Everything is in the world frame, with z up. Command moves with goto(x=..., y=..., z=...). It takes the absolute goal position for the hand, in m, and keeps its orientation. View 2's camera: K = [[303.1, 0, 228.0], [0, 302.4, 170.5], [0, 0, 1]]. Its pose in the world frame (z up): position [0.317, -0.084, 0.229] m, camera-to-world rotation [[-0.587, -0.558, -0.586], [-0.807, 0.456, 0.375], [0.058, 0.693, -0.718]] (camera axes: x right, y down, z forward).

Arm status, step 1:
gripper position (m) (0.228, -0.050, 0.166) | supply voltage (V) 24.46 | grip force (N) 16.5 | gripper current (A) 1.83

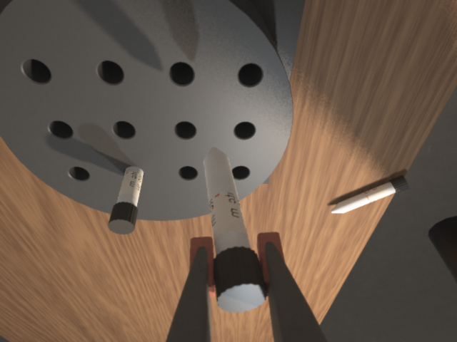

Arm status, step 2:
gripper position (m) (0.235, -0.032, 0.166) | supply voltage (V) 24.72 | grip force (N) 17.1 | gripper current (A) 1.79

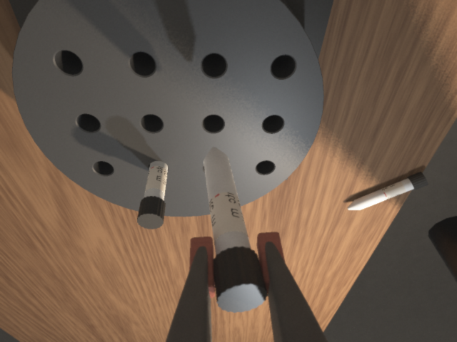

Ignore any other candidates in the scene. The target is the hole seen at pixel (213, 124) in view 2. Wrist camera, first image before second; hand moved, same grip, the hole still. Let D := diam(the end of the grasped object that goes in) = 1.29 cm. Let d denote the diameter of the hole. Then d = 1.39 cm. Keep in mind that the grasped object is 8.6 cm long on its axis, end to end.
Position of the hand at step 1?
(0.228, -0.050, 0.166)

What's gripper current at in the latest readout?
1.79 A
